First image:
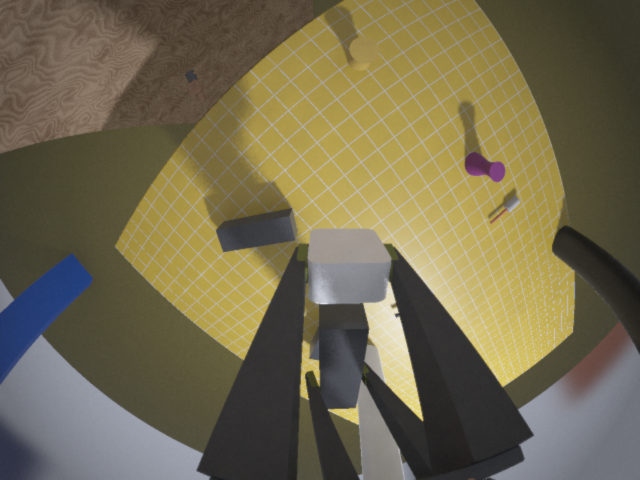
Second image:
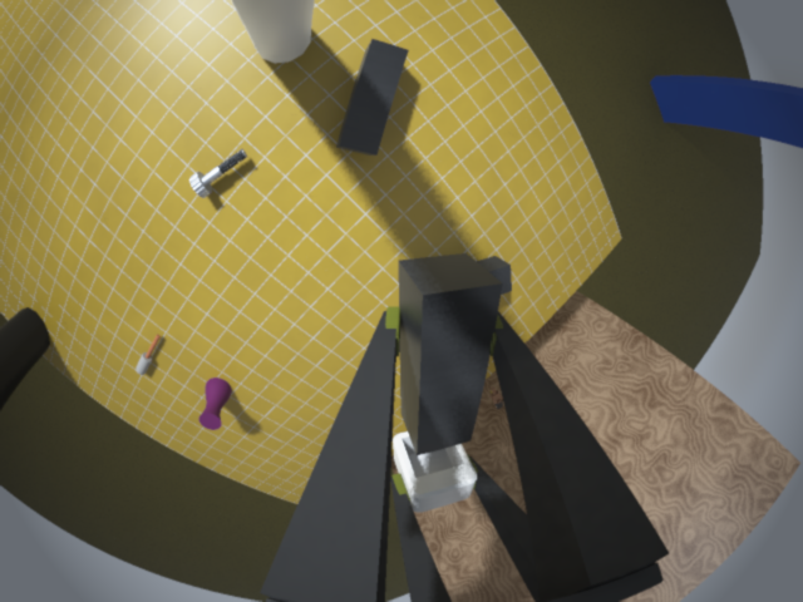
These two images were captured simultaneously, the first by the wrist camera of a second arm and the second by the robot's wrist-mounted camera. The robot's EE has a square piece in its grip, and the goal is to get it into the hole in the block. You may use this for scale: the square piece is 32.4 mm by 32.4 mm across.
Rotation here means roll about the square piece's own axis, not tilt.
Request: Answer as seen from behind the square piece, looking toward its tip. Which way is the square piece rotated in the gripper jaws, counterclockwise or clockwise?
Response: counterclockwise

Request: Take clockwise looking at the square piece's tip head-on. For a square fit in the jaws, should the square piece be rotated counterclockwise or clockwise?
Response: counterclockwise

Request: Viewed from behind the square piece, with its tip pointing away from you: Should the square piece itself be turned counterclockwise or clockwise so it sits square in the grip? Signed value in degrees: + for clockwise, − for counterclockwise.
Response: 17

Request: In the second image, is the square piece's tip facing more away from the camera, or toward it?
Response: away
